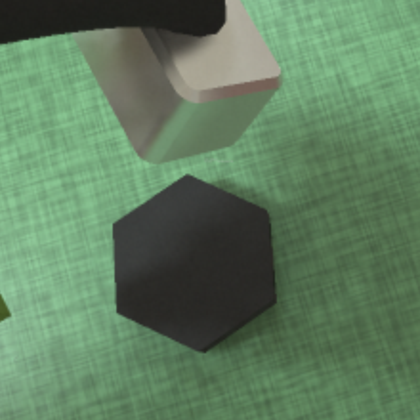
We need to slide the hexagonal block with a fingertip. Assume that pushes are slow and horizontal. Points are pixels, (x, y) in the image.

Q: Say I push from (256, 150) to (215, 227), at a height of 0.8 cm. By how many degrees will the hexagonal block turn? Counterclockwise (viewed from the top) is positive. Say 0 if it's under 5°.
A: 0
